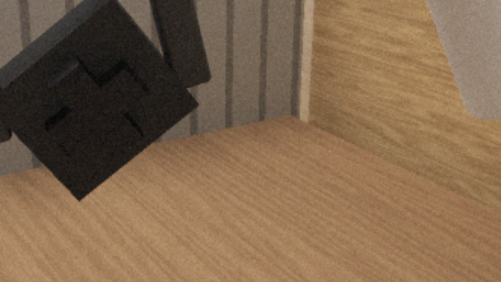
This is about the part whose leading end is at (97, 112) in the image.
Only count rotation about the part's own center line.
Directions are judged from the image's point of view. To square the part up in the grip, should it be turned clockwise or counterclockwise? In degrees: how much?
clockwise, 24 degrees
